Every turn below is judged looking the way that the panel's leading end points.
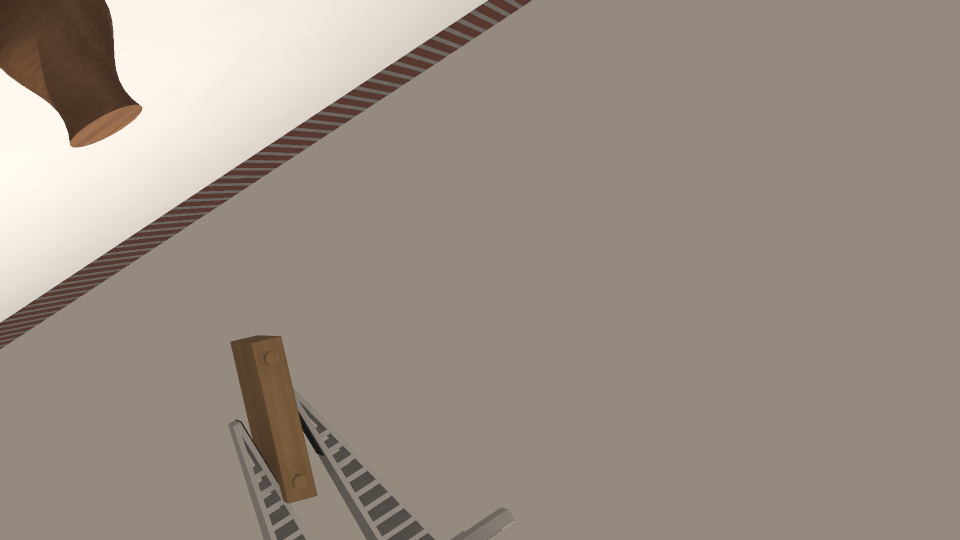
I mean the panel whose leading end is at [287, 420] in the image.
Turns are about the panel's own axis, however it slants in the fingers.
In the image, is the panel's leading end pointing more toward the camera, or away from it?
toward

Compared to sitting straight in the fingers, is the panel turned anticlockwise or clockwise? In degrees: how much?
anticlockwise, 17.8°
